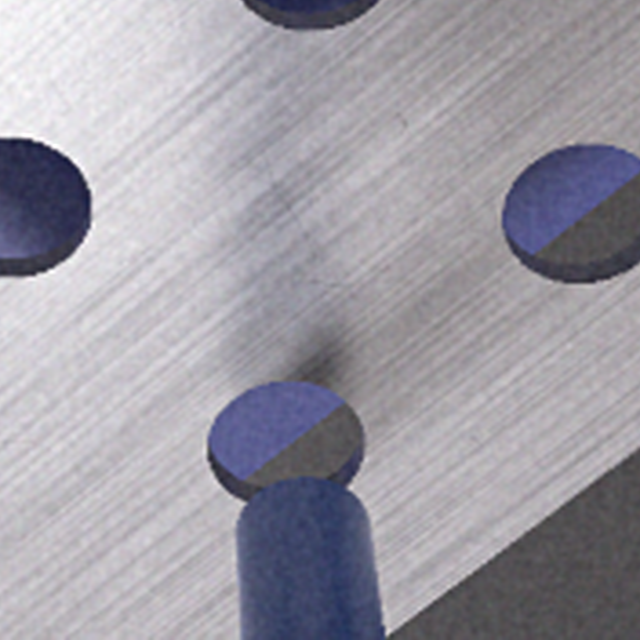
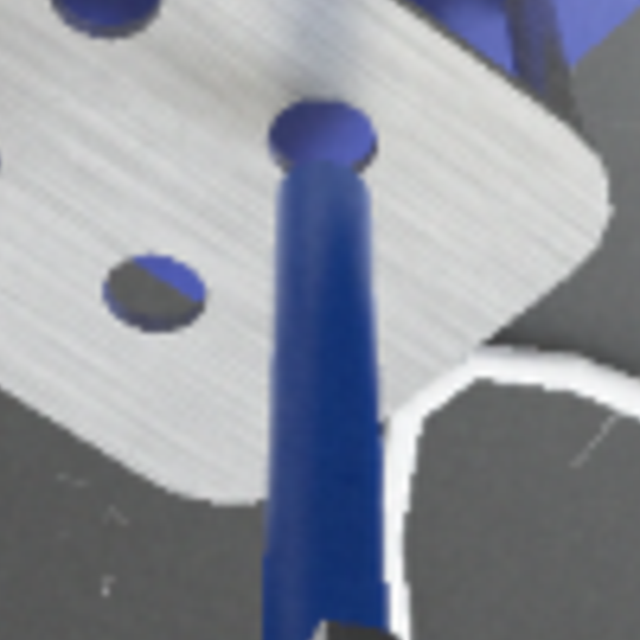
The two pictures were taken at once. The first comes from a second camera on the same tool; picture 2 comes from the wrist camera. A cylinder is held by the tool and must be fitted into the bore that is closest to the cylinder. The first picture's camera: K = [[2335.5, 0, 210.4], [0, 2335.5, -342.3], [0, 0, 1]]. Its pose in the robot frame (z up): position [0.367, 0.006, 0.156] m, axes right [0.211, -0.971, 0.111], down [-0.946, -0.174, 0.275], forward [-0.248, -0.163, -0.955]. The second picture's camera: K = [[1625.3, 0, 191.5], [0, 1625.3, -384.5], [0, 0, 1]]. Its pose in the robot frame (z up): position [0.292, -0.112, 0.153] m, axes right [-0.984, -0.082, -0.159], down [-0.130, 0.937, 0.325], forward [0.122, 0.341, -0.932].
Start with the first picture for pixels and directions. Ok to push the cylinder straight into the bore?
Yes. It's lined up and straight, so guide it straight in.
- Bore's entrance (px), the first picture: (286, 446)
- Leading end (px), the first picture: (303, 532)
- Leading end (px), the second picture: (323, 198)
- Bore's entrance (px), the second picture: (322, 142)
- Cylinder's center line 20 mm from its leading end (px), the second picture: (324, 418)
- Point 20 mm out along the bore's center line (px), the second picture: (323, 341)
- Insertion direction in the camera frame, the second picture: [0.07, -0.40, 0.92]
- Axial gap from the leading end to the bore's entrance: 7 mm
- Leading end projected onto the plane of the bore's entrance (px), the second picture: (323, 137)
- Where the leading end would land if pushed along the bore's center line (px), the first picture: (295, 448)
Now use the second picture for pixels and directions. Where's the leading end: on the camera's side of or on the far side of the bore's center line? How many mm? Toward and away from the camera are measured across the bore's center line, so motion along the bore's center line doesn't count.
1 mm to the camera's side
